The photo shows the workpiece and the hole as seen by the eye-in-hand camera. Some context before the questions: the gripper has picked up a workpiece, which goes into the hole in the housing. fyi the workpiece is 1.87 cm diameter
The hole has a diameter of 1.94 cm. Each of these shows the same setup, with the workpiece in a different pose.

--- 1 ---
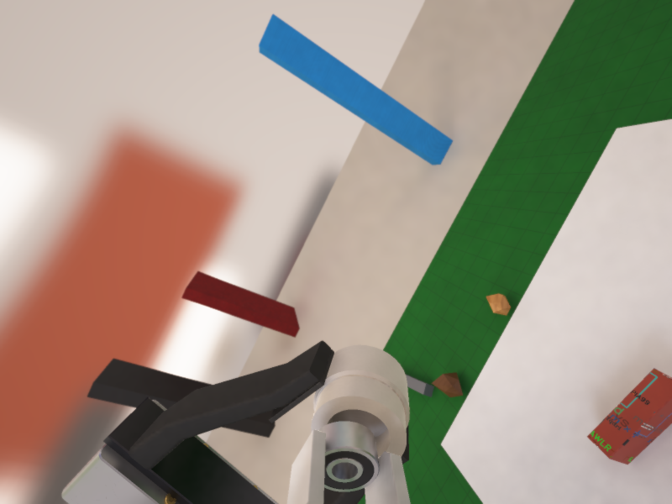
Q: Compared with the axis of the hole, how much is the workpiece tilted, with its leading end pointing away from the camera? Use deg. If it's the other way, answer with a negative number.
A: -4
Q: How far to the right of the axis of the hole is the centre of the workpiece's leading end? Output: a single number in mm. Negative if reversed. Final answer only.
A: -3.6
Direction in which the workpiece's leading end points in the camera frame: [0.00, -0.38, 0.93]

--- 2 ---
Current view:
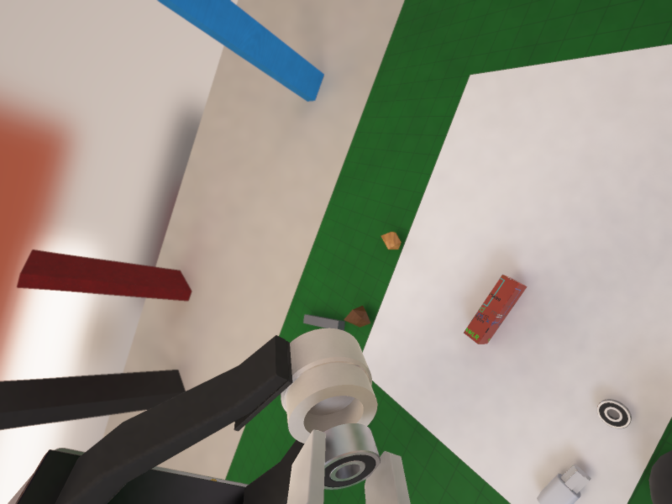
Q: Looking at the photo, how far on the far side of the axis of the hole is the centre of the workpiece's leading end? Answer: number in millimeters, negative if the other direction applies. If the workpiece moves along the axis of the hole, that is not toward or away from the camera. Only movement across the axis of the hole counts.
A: -0.2
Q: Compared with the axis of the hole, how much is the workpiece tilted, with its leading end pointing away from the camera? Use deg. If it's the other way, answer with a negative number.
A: -2
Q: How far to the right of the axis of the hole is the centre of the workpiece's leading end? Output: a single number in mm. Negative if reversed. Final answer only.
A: +0.2
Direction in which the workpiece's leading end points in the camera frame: [-0.23, -0.49, 0.84]

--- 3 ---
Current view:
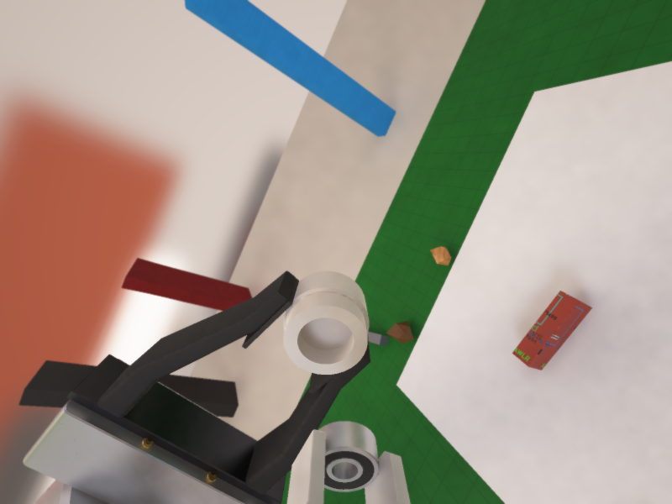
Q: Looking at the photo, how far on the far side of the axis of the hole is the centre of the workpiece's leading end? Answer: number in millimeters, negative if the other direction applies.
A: +18.1
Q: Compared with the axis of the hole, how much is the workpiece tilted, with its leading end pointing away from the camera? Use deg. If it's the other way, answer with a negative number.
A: -1
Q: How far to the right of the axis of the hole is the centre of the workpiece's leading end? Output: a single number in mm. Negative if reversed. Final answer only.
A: +5.8
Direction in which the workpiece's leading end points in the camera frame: [0.00, -0.38, 0.93]

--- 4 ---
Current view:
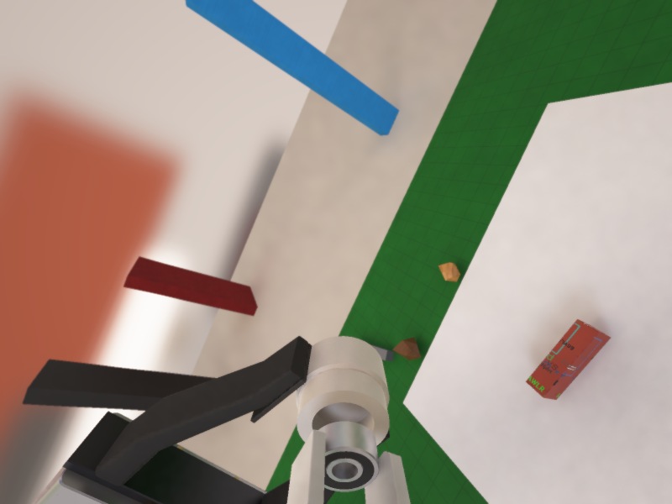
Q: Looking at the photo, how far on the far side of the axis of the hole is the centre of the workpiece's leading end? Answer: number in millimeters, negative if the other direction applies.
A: -0.2
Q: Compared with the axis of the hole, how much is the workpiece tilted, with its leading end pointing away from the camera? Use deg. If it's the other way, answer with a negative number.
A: 0
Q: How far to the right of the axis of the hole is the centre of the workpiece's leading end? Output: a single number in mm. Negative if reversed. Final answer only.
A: +0.1
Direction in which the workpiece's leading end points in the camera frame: [0.00, -0.38, 0.92]

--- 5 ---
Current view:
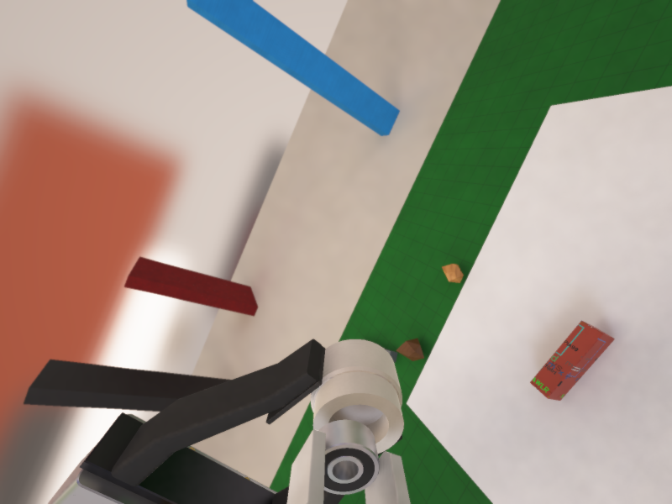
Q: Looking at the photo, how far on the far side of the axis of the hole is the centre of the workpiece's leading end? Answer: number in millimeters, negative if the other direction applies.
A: -2.5
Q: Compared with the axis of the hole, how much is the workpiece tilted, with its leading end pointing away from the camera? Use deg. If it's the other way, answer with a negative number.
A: +5
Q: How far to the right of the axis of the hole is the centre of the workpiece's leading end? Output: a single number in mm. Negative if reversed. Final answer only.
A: -4.8
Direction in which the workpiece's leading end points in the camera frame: [-0.05, -0.29, 0.95]
